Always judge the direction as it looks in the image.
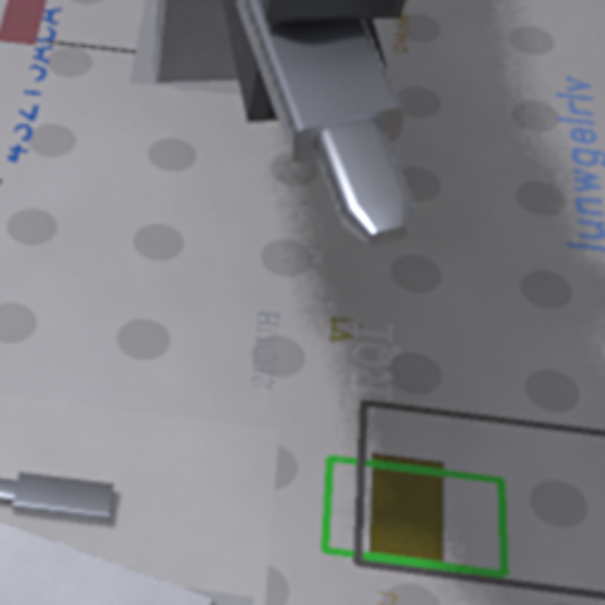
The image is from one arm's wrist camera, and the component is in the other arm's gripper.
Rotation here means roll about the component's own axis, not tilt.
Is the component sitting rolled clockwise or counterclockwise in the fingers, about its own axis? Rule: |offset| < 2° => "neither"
Counterclockwise

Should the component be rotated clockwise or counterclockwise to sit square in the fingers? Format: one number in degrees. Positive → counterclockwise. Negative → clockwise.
-8
